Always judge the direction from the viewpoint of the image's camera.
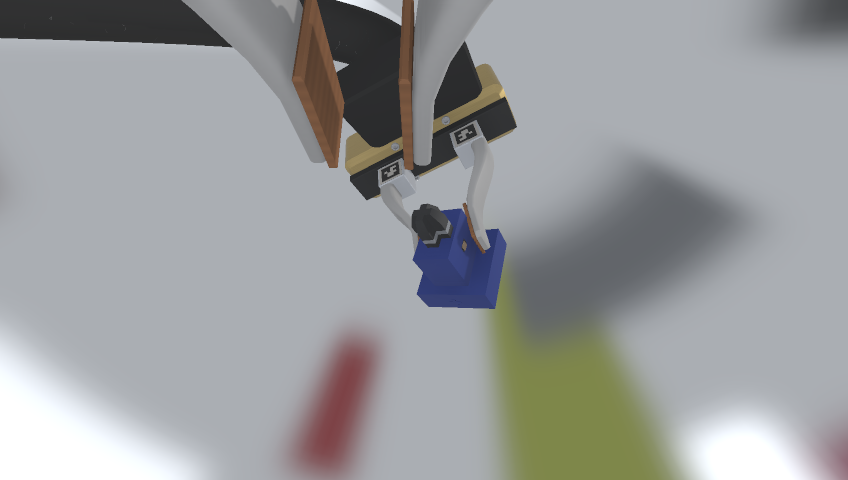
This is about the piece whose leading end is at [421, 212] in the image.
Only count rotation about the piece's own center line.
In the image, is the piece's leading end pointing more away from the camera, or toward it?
Toward

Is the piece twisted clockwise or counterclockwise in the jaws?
Clockwise

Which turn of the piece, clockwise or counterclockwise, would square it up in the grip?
Counterclockwise
